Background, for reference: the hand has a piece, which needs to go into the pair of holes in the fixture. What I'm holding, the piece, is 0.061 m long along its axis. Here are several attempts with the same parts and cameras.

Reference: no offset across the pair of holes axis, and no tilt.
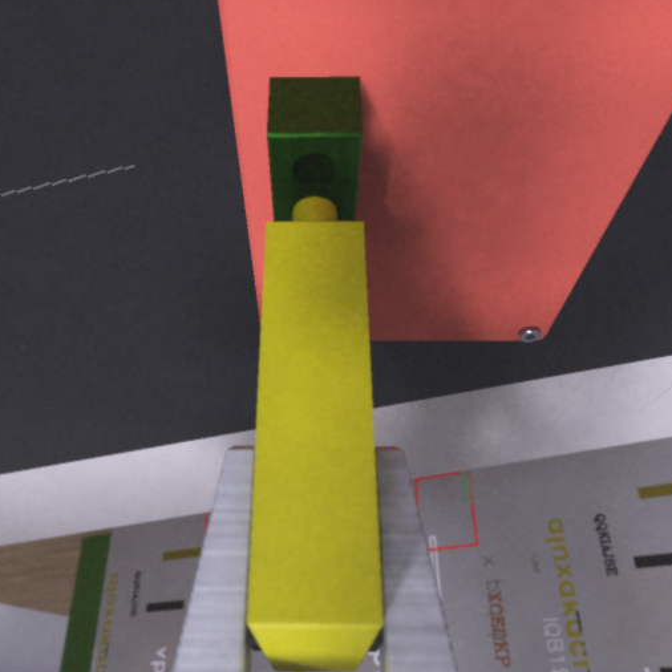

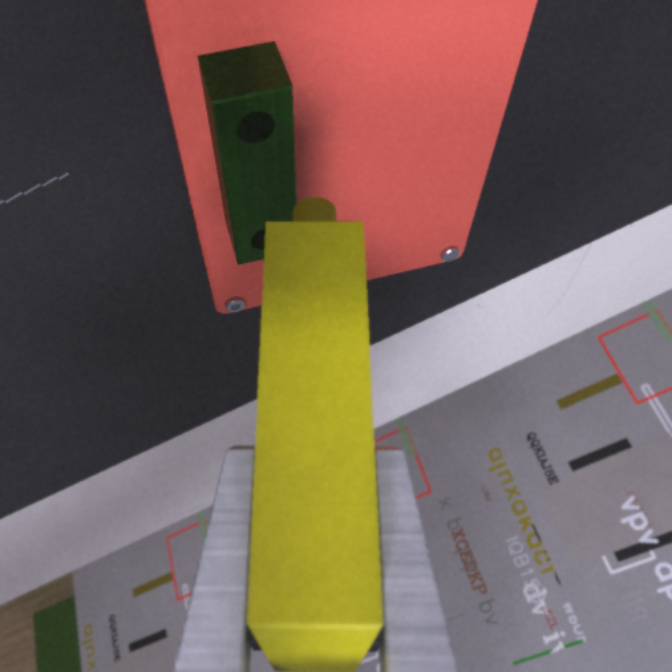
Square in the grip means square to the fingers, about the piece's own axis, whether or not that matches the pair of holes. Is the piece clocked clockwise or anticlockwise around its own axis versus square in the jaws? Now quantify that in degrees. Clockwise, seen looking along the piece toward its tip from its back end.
0.0°

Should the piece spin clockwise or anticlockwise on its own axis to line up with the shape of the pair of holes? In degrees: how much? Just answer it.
0.0°
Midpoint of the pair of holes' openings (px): [261, 188]
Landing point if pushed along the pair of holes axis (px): [276, 161]
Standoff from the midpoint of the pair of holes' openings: 27 mm
